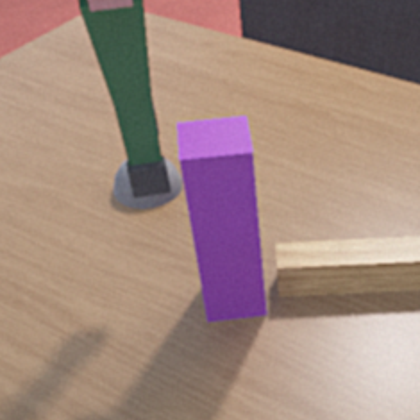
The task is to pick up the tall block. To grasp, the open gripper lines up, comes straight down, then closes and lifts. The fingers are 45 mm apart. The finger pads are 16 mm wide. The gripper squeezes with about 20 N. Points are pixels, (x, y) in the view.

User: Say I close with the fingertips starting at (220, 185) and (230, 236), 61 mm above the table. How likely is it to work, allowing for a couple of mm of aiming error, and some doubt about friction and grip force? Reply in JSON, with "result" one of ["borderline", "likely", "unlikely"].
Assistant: {"result": "likely"}
